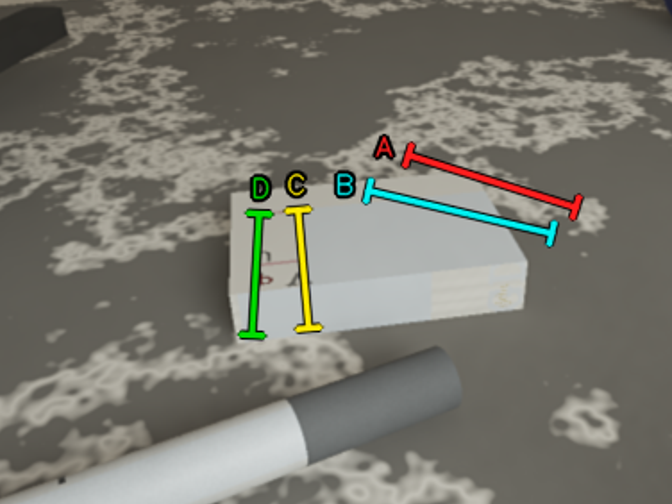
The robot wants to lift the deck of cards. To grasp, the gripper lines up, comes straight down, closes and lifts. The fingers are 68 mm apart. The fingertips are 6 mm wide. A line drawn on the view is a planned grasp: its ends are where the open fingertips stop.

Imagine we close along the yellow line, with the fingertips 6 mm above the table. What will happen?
It's held firmly, and lifts cleanly.
